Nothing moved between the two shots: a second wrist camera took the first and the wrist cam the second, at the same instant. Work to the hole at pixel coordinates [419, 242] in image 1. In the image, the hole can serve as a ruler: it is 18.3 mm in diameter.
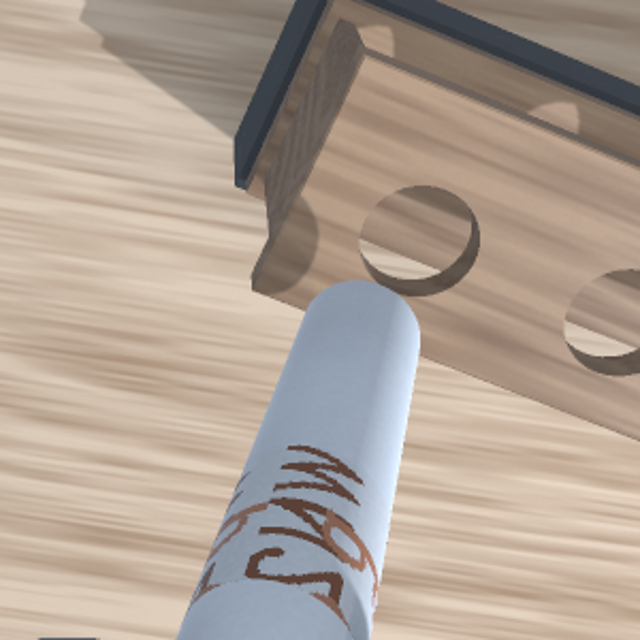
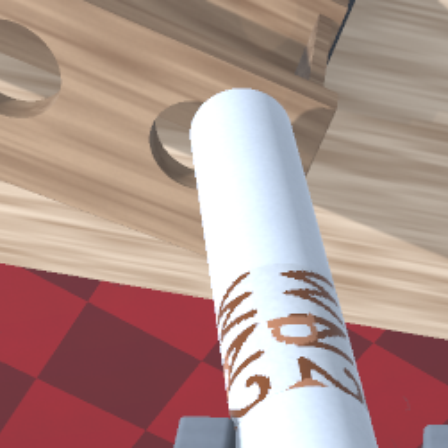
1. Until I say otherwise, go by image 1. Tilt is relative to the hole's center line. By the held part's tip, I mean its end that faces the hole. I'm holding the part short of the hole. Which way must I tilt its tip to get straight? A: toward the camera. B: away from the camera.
A
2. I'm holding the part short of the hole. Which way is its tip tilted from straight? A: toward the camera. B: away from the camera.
B
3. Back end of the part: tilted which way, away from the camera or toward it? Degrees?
Toward the camera, 6°
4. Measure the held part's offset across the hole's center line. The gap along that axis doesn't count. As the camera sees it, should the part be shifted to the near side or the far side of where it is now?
the near side
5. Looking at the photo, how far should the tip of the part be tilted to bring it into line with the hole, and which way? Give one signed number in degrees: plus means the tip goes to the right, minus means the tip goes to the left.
-12°
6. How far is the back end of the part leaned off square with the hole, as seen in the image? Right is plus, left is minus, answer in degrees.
-12°
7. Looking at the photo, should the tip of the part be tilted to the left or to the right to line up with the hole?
To the left.
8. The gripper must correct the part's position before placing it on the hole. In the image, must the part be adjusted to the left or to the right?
To the right
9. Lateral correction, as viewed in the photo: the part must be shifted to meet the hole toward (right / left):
Right
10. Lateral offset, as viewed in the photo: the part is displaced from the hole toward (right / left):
Left
